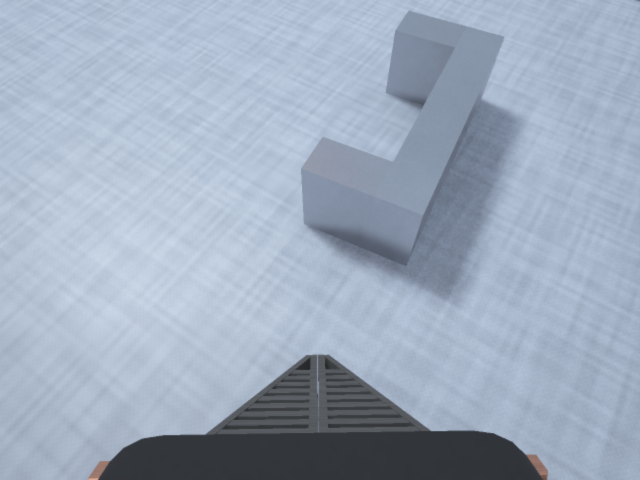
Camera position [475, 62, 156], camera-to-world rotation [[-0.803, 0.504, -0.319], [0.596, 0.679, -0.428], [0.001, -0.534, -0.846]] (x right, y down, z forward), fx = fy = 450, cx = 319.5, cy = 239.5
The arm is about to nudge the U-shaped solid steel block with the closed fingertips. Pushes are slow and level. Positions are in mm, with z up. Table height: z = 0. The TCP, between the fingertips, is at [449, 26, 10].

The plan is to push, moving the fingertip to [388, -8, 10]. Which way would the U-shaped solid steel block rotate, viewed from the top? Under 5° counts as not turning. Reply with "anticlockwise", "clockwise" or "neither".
neither

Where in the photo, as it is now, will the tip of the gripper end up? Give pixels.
[389, 206]
